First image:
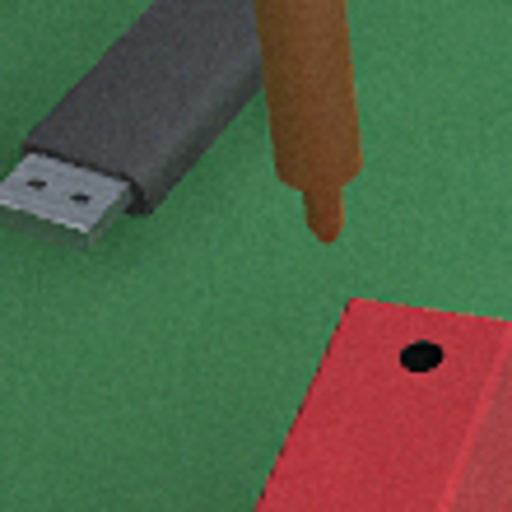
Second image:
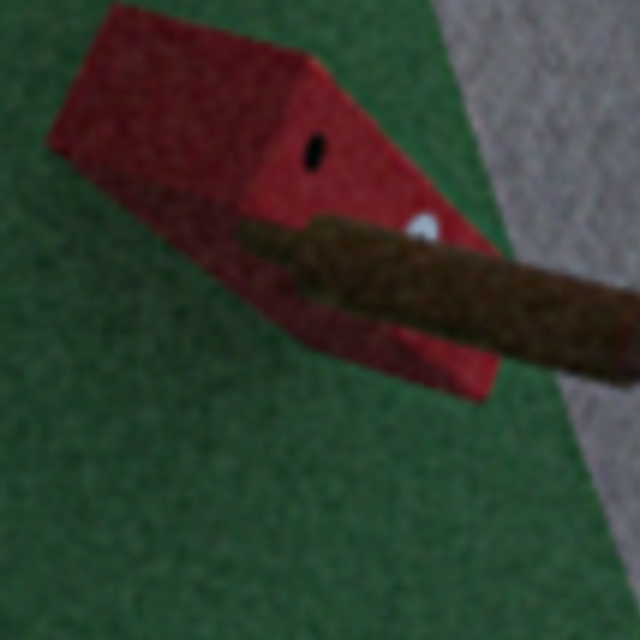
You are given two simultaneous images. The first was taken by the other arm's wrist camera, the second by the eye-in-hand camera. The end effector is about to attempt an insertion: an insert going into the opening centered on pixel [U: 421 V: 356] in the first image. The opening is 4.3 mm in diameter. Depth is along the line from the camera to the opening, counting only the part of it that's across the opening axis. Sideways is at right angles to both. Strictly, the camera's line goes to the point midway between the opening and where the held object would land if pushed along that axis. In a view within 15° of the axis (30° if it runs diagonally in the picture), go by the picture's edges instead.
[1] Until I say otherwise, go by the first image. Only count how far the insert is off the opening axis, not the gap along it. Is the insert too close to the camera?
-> No.
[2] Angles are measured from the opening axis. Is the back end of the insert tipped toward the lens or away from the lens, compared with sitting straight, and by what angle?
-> Away from the lens, 3°
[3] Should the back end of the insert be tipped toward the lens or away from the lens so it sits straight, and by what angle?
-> Toward the lens, 3°
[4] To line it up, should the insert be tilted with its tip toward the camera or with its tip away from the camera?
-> Tilt it 3° with its tip away from the camera.
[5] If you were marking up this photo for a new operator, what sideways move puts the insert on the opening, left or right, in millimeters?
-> Right, 7.7 mm
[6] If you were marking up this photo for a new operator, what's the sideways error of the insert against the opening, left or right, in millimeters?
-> Left, 7.7 mm
